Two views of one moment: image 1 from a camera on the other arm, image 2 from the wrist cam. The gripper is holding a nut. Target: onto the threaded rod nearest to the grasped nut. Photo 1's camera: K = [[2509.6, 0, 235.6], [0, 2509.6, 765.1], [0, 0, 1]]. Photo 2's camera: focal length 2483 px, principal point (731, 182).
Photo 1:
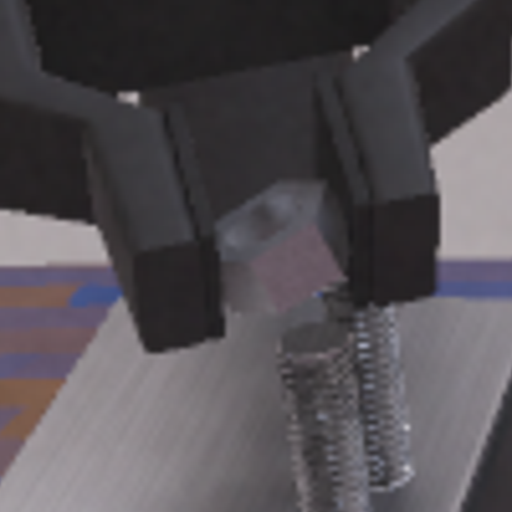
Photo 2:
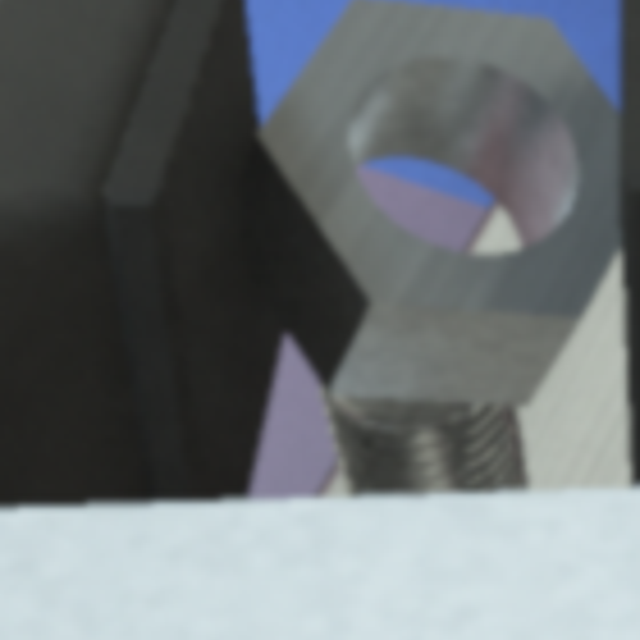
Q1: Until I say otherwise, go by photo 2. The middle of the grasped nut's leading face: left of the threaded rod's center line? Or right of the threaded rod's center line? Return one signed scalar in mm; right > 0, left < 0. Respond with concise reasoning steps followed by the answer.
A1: Leading end at (417, 251), threaded rod at (411, 340)
Gap along the axis ≈ 8.8 mm
Pushed straight on, it lands at (434, 351)
Its miss has a component of 21.0 px right
Scale that way ≈ 20.31 px/mm
Offset = 21.0 / 20.31 = 1.0 mm
Answer: 1.0

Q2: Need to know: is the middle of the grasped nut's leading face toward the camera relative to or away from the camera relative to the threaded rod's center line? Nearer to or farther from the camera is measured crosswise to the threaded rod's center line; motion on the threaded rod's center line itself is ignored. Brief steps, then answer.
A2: Photo 2: leading end at (417, 251), threaded rod at (411, 340)
Photo 1: leading end at (295, 275), threaded rod at (313, 338)
Let g be the gap along the axis, d the offset away from photo 2's camera, and s the offset to the right in photo 2
s ≈ 1.0 mm
In photo 2 it looks 4.0 mm out along the axis: 0.54 g + 0.84 d - 0.01 s = 4.0
In photo 1 it looks 8.1 mm out along the axis: 0.89 g - 0.43 d - 0.15 s = 8.1
Solving: g = 8.8 mm, d = -0.9 mm
Answer: toward

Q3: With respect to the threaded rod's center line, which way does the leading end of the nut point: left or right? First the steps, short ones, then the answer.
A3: Leading end at (417, 251)
10 mm back along its center line: (475, 134)
If it were straight, that would be at (394, 122)
The difference has a component of 77.0 px right
At about 23.11 px/mm, that's 77.0 / 23.11 = 3.3 mm
Its back end leans asin(3.3 / 10) = 19° that way, so its leading end points left
Answer: left

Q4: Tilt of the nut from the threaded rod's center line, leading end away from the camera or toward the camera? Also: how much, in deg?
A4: 6° away
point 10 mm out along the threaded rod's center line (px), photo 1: (304, 267)
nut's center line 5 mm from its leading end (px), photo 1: (277, 243)
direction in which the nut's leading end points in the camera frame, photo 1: [0.47, 0.69, 0.55]
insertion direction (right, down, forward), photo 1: [0.13, 0.79, 0.59]
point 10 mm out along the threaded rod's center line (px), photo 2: (389, 225)
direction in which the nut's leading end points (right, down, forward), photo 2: [-0.35, 0.53, 0.77]
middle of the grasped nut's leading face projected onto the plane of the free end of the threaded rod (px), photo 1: (303, 338)

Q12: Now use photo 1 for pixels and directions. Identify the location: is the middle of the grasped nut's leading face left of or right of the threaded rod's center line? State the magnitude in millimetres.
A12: 1.3 mm left

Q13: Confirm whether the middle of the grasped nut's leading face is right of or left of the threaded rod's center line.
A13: left
